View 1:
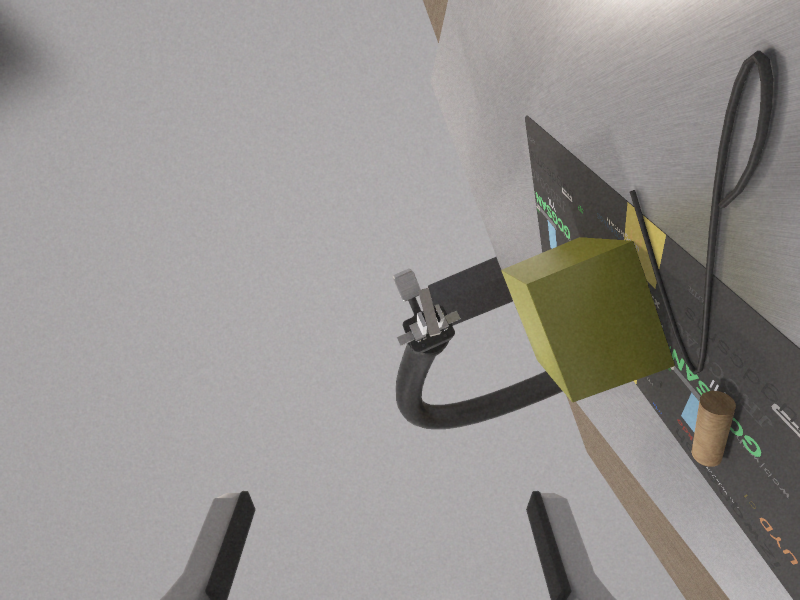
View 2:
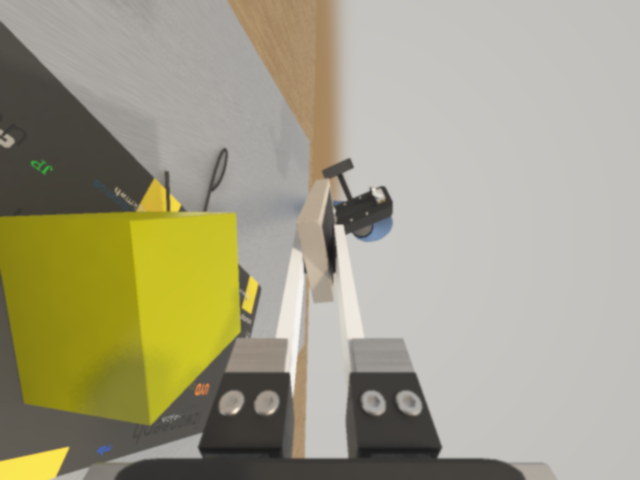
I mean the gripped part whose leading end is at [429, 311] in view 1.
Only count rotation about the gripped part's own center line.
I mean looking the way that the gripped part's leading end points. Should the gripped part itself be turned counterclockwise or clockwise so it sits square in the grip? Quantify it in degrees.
10° clockwise

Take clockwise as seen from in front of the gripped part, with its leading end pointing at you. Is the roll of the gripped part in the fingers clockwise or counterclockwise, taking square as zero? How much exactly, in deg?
10° clockwise

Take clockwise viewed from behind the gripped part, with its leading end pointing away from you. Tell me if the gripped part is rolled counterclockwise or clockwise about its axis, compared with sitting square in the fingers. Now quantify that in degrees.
10° counterclockwise
